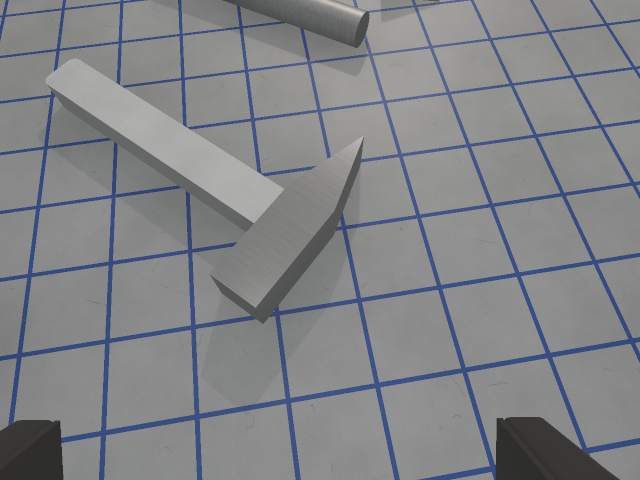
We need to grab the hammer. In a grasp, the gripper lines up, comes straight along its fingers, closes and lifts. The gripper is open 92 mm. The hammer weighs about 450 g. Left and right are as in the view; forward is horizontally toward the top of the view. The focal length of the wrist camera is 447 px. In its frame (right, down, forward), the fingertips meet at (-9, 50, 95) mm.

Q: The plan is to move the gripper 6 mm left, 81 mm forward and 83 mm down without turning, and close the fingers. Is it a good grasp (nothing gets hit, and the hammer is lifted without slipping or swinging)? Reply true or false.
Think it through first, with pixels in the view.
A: Open fingertips: (189, 267) and (389, 265)
Their height above the table: 14 mm
Way in: clear.
The fingers overlap it by 21 mm from their tips.
Width at the pads: 39 mm
Once gripped, the pads press on it head-on.
Weight: about 450 g
Center of mass: (278, 225)
The pads can hold that.
Answer: true

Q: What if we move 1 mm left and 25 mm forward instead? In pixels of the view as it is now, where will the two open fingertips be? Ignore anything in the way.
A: (85, 357) and (473, 354)

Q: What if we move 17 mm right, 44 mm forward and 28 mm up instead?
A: (128, 229) and (593, 225)

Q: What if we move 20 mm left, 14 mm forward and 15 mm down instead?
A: (32, 412) and (389, 409)

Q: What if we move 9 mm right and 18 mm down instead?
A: (137, 470) and (504, 468)
